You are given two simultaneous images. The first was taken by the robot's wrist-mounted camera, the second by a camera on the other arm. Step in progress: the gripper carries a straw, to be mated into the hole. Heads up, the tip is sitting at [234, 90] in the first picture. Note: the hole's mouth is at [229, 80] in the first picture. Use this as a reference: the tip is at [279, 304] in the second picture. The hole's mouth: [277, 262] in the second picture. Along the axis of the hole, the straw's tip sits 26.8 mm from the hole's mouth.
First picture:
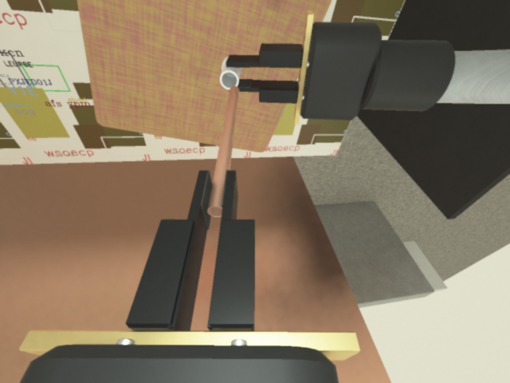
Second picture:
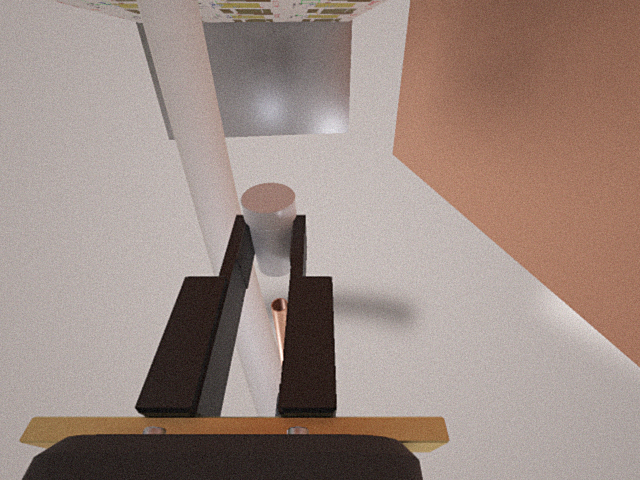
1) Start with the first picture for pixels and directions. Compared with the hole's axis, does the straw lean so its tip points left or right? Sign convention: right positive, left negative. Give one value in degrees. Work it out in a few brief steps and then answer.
Tip at [234, 90]
50 mm back along its center line: [230, 116]
If it were straight, that would be at [230, 116]
The difference has a component of 0.1 px left
At about 1.19 px/mm, that's 0.1 / 1.19 = 0.1 mm
Its rear end leans asin(0.1 / 50) = 0° that way
Final answer: 0

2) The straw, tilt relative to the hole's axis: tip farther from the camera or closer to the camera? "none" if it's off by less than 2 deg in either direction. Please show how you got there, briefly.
If it were straight, the straw would be seen about 24° from end-on
It's seen about 24° from end-on
Its rear end leans 24 - 24 = 0°
Final answer: none

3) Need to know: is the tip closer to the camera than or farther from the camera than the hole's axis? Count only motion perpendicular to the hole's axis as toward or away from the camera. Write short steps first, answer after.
The first picture: tip at [234, 90], hole at [229, 80]
The second picture: tip at [279, 304], hole at [277, 262]
Let g be the gap along the axis, d the offset away from the first picture's camera, and s the offset to the right in the first picture
s ≈ 7.0 mm
In the first picture it looks 7.8 mm out along the axis: 0.38 g + 0.92 d - 0.03 s = 7.8
In the second picture it looks 23.8 mm out along the axis: 0.7 g - 0.03 d + 0.72 s = 23.8
Solving: g = 26.7 mm, d = -2.3 mm
Final answer: closer
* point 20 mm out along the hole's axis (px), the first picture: [227, 88]
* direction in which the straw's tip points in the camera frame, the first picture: [0.01, -0.73, 0.68]
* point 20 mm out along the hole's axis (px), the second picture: [280, 286]
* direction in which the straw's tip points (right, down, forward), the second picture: [0.01, -0.74, -0.67]
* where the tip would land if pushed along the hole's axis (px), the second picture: [274, 273]
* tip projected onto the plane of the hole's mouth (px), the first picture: [236, 79]

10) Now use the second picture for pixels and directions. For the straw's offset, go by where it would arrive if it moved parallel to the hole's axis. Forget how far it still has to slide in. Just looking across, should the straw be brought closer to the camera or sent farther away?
farther away

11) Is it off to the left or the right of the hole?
left

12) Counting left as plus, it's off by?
2.2 mm
